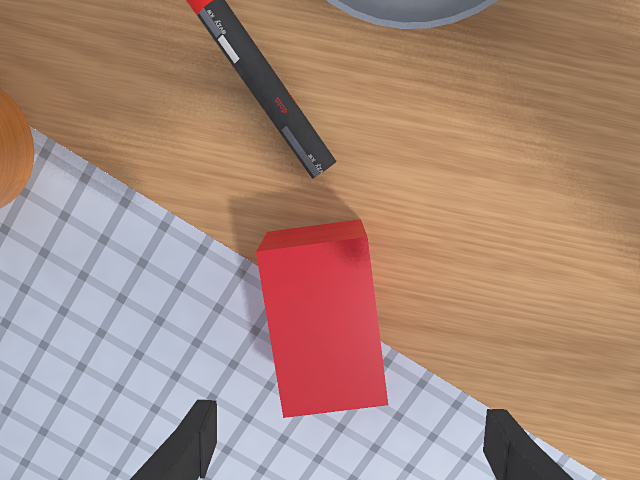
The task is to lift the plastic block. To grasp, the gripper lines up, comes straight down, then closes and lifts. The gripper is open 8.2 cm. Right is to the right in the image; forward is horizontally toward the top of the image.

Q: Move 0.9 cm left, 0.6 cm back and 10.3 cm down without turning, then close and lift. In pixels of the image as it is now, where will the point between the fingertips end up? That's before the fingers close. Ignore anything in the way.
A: (323, 325)

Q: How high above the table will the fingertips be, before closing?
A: 4.8 cm

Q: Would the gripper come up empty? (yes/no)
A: no

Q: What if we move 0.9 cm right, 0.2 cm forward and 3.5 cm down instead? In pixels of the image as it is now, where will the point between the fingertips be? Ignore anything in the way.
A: (371, 371)

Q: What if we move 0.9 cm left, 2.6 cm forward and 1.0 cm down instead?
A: (322, 332)

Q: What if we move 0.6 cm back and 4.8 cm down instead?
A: (345, 374)

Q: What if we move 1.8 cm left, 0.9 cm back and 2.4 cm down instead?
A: (296, 412)
